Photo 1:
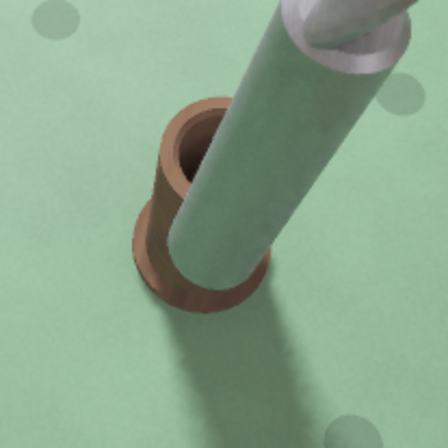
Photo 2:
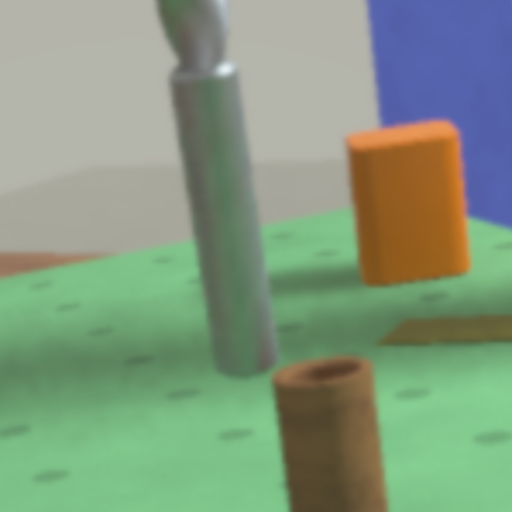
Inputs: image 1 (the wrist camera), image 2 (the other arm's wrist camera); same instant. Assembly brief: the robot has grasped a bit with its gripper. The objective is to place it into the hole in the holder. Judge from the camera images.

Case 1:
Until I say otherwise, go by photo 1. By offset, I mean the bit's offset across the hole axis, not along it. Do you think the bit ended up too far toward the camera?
Yes
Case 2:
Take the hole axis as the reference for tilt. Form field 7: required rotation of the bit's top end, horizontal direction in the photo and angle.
Left, 5.9°
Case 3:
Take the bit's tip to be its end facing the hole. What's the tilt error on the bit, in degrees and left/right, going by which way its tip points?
5.9° left
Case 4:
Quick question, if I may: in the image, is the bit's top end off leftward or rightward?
It is off 5.9° rightward.
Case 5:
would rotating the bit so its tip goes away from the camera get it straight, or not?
yes
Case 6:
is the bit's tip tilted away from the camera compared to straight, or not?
no
